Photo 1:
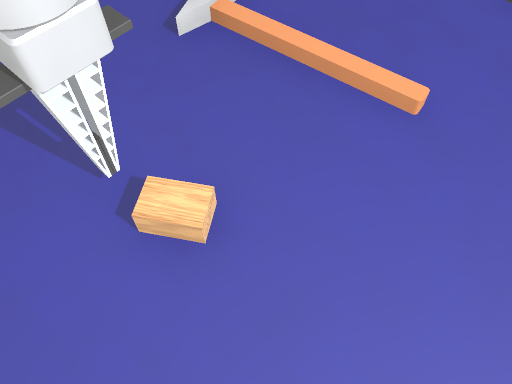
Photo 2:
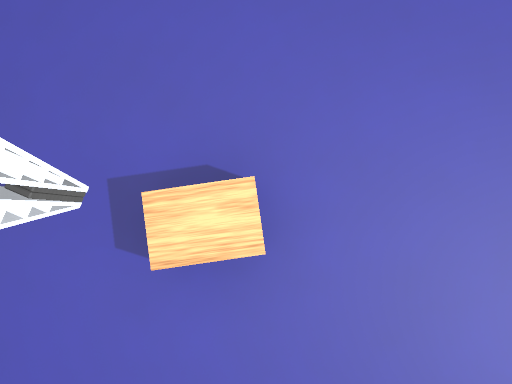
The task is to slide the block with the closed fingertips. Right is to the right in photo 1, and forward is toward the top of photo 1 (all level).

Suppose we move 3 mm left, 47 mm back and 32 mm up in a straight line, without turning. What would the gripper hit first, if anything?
Nothing
